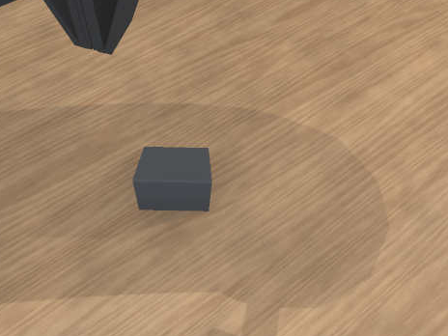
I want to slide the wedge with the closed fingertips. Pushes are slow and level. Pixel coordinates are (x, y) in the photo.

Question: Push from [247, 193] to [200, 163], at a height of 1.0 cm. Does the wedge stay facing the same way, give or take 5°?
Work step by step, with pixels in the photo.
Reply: In the photo, it goes mostly left.
The center of mass is at [174, 178].
The push's line passes above the center of mass.
Pushing left, above the center of mass, turns it counterclockwise.
Answer: No.
